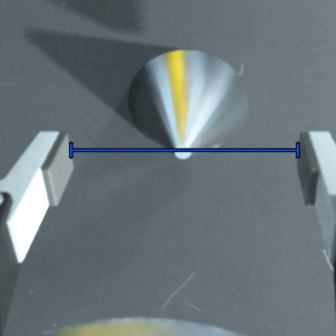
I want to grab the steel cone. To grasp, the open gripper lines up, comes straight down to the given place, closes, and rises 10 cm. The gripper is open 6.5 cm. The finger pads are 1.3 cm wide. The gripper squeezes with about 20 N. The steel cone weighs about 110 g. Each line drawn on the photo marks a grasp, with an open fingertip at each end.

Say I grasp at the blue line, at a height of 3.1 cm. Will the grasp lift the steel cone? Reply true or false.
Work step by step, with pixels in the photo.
Open fingertips: [71, 150] and [297, 150]
Way in: clear.
Between the pads: nothing. They close 0.4 cm short of it.
Answer: false
